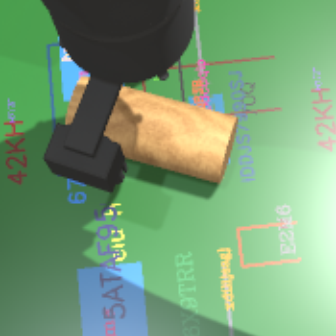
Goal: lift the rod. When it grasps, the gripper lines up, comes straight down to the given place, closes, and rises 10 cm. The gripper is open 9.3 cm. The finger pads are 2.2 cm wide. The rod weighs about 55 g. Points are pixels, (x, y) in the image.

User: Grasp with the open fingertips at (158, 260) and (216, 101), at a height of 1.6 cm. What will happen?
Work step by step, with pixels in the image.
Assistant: Way in: clear.
The fingers overlap it by 2.1 cm from their tips.
Width at the pads: 3.7 cm
Once gripped, the pads press on it head-on.
Weight: about 55 g
Center of mass: (152, 129), 2.7 cm horizontally from the middle of where it's gripped
The pads can hold that.
Answer: It's held firmly, and lifts cleanly.
